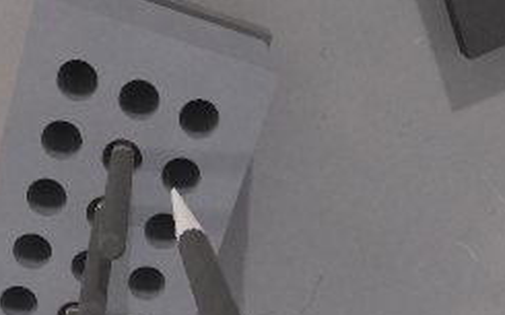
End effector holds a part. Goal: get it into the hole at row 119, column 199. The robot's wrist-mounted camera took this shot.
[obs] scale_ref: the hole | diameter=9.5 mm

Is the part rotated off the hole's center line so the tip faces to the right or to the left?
Left
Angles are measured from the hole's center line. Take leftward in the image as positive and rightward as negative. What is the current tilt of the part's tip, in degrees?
5°
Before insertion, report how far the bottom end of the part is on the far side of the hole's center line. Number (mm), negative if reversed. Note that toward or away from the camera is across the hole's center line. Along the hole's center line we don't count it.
6.4
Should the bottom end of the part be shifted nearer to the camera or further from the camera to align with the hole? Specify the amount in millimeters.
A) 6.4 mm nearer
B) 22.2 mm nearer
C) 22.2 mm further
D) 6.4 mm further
A
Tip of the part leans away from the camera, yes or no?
Yes
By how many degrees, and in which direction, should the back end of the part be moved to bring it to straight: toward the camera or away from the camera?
4°, away from the camera
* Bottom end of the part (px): (173, 191)
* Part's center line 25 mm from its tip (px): (185, 223)
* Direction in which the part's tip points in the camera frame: [-0.16, -0.39, 0.91]
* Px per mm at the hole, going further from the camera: 4.2
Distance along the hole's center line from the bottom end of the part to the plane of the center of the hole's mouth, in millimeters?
Unclear when looking along the axis: roughly 29 to 55 mm. A side view would settle it.
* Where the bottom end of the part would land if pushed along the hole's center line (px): (172, 147)
